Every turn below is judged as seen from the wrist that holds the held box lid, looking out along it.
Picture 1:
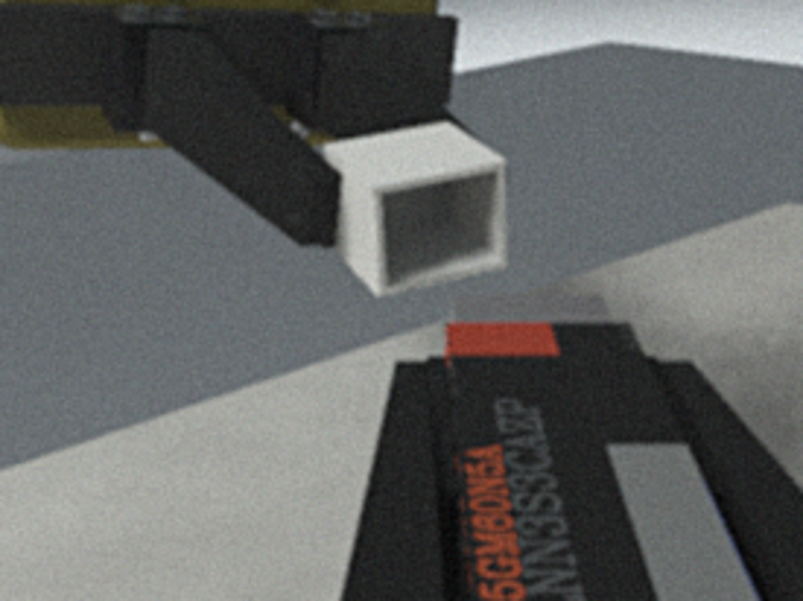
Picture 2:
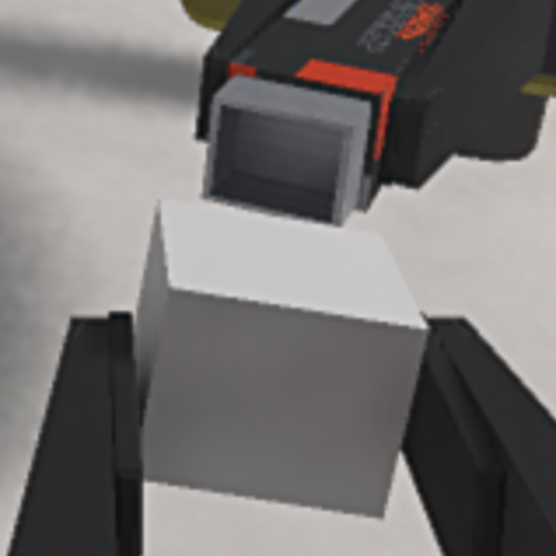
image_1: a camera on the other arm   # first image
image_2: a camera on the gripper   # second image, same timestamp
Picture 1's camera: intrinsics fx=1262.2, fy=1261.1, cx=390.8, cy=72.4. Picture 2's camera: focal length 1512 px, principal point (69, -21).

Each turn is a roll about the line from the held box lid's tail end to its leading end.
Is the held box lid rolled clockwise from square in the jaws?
yes

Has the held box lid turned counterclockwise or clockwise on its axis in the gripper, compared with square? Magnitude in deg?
clockwise, 10°
